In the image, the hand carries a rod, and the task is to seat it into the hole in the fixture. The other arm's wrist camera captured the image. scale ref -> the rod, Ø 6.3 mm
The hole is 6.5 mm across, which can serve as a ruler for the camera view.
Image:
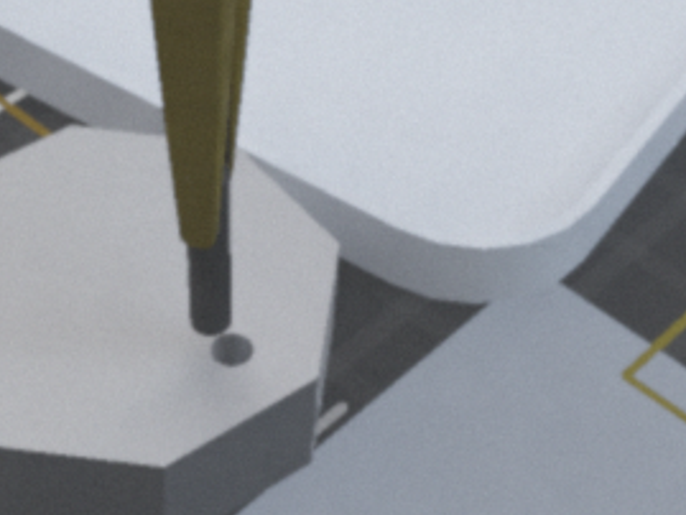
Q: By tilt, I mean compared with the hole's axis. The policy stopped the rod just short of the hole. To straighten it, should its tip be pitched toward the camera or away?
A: Its tip should be pitched toward the camera.

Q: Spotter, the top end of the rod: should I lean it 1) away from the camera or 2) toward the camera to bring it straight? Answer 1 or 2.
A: 1

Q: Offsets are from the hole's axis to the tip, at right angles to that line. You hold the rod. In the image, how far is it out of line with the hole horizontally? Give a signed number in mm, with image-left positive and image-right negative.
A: +3.2 mm

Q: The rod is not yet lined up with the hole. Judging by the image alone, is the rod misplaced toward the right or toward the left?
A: Toward the left

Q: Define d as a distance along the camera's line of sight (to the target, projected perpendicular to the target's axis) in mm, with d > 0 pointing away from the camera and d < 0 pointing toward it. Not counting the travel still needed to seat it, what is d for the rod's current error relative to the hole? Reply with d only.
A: 0.8
